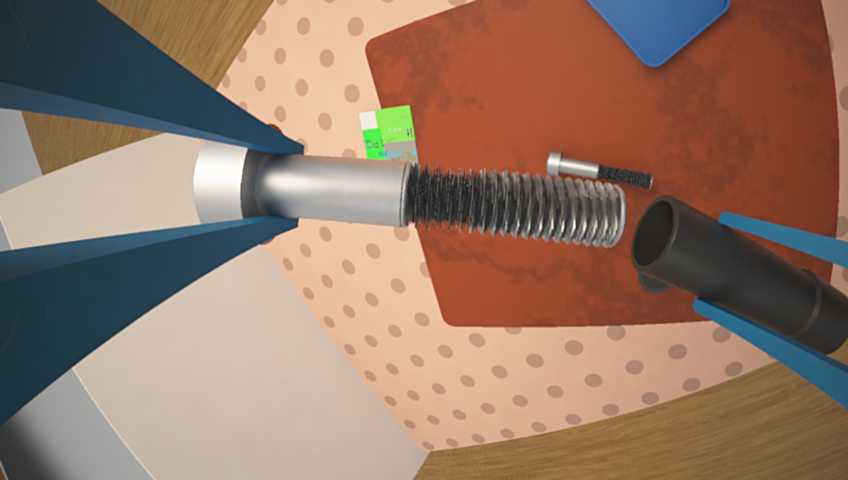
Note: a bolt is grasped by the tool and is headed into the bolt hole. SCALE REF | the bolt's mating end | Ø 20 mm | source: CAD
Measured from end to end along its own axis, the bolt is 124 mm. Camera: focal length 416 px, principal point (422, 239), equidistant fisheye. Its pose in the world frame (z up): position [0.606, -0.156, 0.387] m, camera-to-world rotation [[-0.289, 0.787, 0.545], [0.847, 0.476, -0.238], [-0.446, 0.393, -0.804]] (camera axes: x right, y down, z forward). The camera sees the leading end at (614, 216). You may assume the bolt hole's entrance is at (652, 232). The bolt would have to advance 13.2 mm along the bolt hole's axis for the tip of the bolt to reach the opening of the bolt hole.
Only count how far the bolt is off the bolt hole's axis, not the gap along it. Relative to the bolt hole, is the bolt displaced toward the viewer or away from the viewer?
Away from the viewer

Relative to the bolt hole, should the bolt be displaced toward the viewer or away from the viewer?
Toward the viewer

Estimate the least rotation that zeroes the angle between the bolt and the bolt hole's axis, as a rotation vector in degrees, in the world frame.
[5, -4, -13]

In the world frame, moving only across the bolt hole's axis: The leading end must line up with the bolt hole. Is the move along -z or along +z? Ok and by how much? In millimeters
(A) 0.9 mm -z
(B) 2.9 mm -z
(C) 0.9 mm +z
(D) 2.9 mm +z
D

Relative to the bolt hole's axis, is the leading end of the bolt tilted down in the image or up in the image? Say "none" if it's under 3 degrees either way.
up

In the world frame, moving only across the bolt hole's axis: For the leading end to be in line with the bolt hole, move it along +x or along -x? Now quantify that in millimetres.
-x, 1.3 mm

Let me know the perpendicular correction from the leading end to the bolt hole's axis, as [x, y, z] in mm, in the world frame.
[-1.3, 0.9, 2.9]

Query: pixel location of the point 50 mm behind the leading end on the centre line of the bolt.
(452, 198)

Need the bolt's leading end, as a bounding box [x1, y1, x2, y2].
[603, 186, 626, 245]

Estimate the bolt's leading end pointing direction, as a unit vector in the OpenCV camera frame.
[0.99, 0.09, -0.05]

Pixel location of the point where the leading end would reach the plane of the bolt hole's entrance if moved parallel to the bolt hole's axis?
(648, 231)

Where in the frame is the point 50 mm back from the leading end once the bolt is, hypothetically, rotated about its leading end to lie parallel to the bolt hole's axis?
(462, 154)
